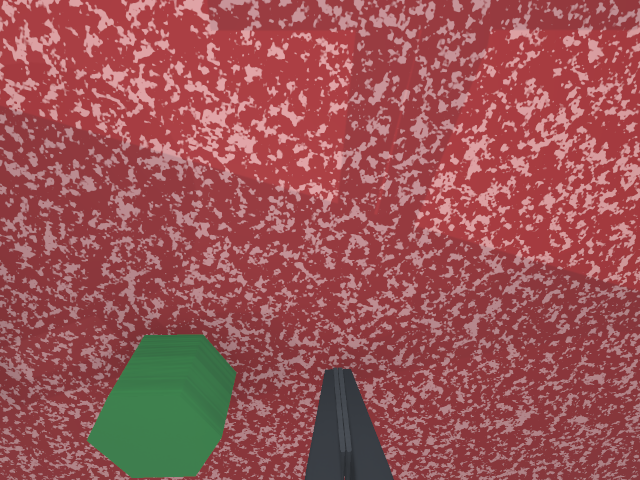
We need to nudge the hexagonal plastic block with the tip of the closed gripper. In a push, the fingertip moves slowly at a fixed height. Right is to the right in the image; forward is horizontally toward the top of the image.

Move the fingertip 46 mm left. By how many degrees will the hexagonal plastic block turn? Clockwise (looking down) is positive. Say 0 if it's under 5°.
0

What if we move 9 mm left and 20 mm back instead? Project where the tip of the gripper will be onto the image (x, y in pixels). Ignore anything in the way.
[315, 418]

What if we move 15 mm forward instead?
[338, 351]
